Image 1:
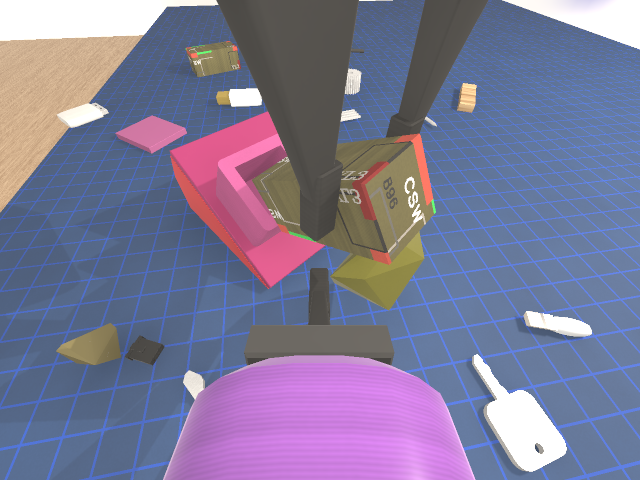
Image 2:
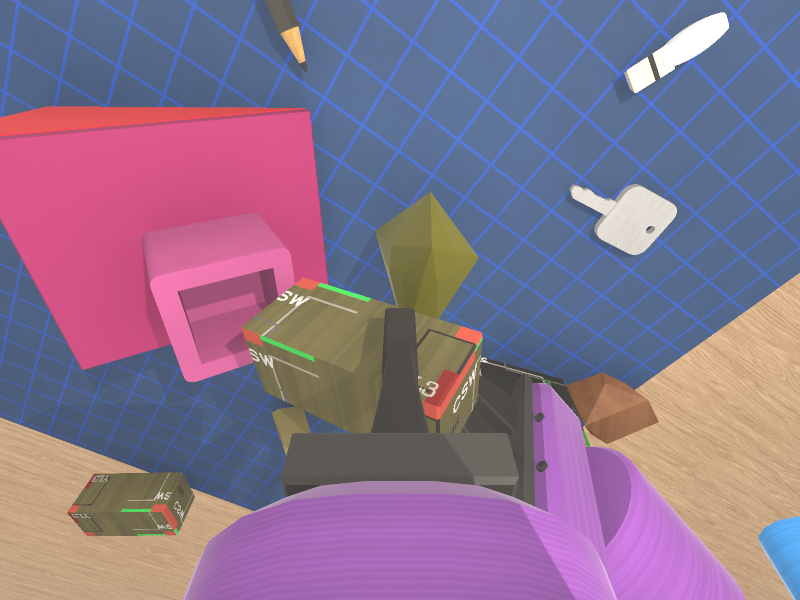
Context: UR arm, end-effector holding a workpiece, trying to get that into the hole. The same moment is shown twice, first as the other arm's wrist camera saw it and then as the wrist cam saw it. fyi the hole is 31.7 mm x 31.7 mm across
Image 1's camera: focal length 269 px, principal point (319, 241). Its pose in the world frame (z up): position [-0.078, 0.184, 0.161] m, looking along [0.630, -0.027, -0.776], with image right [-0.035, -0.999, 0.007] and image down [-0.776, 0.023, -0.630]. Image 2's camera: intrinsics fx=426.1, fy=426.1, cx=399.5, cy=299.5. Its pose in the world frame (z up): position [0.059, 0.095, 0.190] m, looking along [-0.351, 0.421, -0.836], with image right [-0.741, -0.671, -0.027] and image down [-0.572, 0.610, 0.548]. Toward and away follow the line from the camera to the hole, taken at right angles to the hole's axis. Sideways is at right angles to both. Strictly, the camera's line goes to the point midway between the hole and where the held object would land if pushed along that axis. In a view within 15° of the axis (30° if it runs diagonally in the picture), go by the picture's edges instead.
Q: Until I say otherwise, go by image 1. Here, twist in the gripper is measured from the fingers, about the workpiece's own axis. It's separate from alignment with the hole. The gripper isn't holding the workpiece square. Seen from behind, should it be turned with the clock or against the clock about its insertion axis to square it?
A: It should be turned with the clock.

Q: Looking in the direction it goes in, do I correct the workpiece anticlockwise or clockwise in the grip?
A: clockwise

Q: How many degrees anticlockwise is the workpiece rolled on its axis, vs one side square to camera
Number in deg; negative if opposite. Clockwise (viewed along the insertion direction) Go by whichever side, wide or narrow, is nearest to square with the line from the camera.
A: 36

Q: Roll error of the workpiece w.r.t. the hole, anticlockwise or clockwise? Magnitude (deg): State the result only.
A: anticlockwise, 5 degrees

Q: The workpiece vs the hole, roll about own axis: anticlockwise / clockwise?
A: anticlockwise

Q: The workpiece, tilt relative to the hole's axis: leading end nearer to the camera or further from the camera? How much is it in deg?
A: further, 13 degrees

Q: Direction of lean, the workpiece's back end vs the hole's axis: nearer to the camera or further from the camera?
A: nearer

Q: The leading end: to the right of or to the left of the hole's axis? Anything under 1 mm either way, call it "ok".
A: right

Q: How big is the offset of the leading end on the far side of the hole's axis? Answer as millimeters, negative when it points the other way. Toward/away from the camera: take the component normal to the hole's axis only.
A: -9.0

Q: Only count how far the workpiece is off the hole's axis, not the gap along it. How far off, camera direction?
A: 9.0 mm too close to the camera.
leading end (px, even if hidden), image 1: (289, 190)
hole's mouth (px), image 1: (275, 178)
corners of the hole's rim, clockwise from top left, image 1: (234, 167), (280, 145), (312, 189), (269, 215)
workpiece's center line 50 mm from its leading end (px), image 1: (361, 196)
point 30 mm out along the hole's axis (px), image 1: (290, 149)
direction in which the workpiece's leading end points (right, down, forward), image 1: [-0.63, -0.19, 0.76]
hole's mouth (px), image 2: (237, 316)
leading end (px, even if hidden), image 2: (282, 333)
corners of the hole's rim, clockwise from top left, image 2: (177, 291), (273, 267), (286, 337), (201, 364)
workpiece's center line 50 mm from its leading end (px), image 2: (404, 381)
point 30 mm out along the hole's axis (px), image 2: (259, 364)
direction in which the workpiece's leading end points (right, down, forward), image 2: [-0.87, -0.26, 0.42]
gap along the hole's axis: 12.8 mm
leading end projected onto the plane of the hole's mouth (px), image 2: (272, 315)
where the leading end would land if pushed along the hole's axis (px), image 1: (282, 200)
